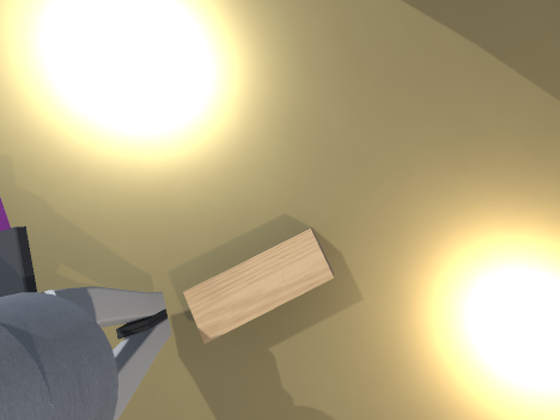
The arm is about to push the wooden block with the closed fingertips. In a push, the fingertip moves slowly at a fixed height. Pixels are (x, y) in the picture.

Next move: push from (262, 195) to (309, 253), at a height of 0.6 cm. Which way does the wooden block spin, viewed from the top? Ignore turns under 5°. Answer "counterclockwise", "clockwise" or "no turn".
clockwise
